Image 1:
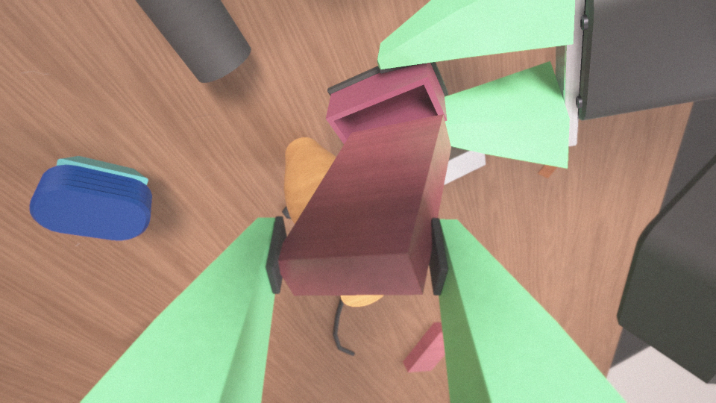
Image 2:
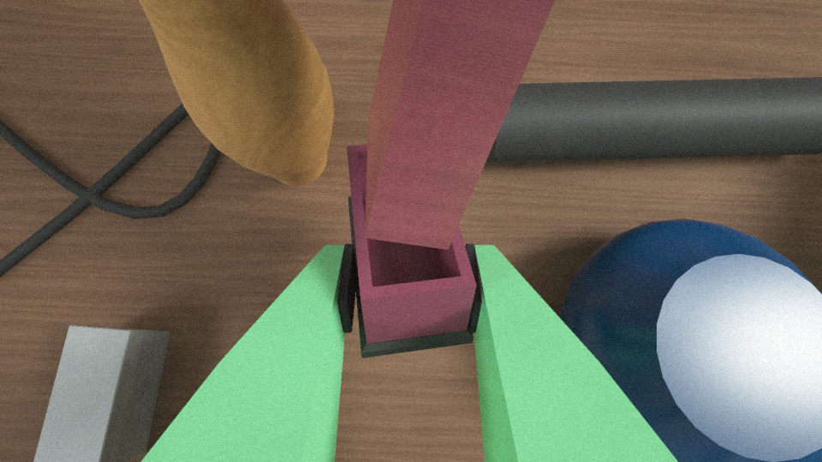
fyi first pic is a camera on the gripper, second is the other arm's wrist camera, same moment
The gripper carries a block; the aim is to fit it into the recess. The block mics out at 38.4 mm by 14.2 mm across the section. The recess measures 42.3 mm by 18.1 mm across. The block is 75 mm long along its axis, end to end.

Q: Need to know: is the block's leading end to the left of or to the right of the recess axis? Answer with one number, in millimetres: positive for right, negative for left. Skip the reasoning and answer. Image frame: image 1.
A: 6.3

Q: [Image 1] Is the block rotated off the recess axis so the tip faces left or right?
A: Right

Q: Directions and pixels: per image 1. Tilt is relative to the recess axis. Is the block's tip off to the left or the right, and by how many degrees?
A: The right, 11°

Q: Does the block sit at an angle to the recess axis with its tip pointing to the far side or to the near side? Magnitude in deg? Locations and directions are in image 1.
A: 11 degrees to the far side

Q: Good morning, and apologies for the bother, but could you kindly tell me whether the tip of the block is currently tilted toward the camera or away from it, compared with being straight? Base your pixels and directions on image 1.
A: Away

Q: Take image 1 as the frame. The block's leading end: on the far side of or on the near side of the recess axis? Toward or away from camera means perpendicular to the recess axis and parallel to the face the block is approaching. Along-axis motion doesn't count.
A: Near side

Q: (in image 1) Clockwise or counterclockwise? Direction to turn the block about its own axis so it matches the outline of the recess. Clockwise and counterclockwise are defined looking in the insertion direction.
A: Counterclockwise

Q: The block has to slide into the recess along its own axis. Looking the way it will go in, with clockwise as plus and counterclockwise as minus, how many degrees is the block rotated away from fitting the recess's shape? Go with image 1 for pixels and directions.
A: +6°

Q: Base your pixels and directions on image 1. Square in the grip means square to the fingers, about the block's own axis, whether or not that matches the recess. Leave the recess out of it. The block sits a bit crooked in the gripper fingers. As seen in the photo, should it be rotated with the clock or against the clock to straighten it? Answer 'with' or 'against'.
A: with

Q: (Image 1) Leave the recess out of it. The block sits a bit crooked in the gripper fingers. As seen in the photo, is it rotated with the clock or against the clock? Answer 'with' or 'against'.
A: against
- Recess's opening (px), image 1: [385, 119]
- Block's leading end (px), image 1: [400, 139]
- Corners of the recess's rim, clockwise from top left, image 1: [333, 120], [423, 84], [439, 118], [353, 149]
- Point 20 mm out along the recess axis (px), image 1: [383, 150]
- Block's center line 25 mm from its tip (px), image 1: [386, 173]
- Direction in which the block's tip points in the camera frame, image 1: [0.28, -0.59, 0.76]
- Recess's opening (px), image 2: [402, 206]
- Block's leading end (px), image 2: [402, 176]
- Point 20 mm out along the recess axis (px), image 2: [402, 137]
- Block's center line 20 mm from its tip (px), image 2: [429, 81]
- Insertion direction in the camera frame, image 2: [-0.01, 0.65, 0.76]
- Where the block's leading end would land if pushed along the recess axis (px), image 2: [402, 227]
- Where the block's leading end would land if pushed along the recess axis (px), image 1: [400, 116]

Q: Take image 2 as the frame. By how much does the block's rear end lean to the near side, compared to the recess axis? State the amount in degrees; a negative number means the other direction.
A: -7
